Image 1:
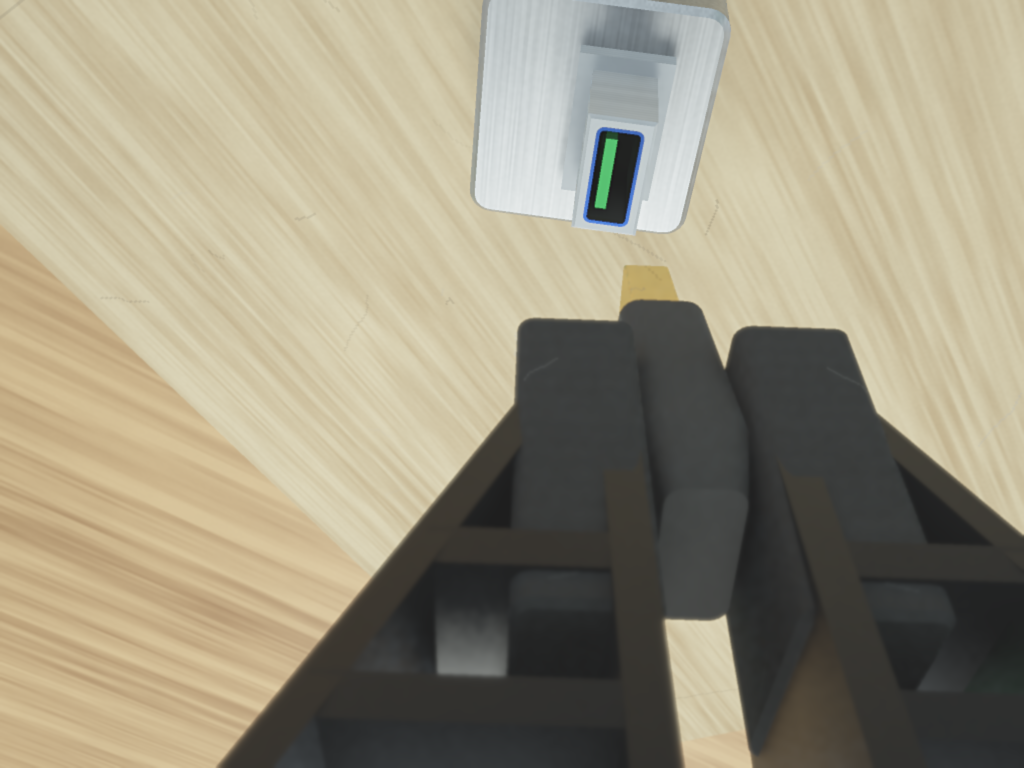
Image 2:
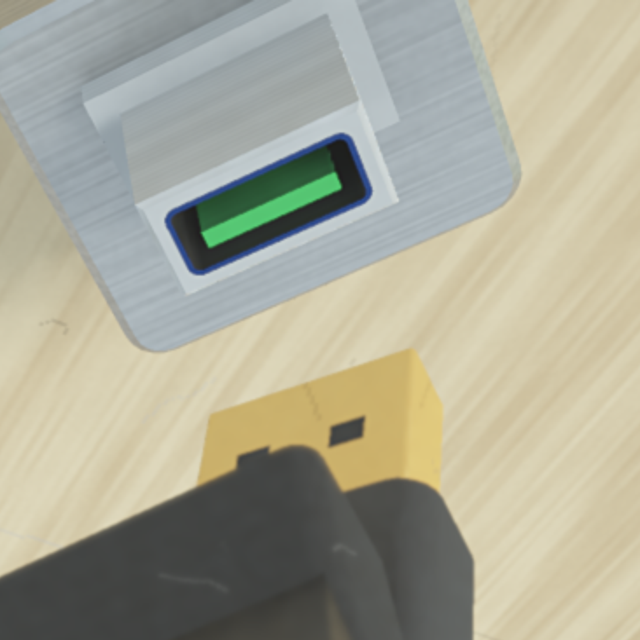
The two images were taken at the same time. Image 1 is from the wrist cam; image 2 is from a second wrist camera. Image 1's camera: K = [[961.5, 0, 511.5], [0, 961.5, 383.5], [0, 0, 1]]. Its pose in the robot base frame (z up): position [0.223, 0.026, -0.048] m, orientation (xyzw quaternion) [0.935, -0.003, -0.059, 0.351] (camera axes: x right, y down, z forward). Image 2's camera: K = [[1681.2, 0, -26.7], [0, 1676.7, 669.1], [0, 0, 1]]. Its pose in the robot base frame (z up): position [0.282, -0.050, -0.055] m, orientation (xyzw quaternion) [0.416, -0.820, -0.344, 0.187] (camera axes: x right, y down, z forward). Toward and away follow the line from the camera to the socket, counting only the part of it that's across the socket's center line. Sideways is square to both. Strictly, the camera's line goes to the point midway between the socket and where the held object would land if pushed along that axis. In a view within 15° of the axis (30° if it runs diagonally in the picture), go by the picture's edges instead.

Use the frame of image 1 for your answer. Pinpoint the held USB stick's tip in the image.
[640, 318]
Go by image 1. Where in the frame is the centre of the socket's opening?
[612, 178]
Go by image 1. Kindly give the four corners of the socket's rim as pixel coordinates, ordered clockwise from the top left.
[600, 129], [642, 135], [624, 224], [585, 219]
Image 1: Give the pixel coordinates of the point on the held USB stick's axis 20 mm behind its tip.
[664, 419]
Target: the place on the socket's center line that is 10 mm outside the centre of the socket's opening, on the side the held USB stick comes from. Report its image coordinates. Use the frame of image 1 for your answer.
[610, 221]
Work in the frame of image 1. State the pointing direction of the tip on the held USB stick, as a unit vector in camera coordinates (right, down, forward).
[0.01, -0.49, 0.87]
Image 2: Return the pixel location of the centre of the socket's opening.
[268, 206]
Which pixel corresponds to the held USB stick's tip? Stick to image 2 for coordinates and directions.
[324, 409]
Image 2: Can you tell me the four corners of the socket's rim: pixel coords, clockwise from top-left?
[167, 216], [344, 135], [368, 196], [196, 272]
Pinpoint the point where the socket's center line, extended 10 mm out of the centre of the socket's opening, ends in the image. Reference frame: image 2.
[290, 289]
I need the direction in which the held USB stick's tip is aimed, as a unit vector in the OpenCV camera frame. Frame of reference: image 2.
[0.21, -0.73, 0.65]
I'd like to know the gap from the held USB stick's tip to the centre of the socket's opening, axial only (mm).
27.1 mm
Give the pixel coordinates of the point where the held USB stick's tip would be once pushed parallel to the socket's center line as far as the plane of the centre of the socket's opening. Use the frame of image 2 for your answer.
[256, 158]
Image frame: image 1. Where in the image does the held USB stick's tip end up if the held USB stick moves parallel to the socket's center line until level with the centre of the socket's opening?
[642, 186]
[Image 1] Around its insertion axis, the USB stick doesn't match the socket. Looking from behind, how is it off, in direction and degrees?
Counter-clockwise by 4°
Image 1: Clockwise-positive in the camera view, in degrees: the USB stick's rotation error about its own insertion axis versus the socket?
-4°
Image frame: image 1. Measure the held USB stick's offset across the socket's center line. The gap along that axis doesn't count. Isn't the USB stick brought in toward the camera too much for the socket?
No
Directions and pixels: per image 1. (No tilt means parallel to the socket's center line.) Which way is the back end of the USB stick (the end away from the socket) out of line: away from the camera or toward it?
Toward it
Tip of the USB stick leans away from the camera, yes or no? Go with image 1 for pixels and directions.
Yes
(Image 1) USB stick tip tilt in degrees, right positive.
-6
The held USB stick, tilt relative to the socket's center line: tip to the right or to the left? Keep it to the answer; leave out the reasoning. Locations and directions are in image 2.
right
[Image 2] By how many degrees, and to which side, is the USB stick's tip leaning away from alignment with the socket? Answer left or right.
13 degrees, right
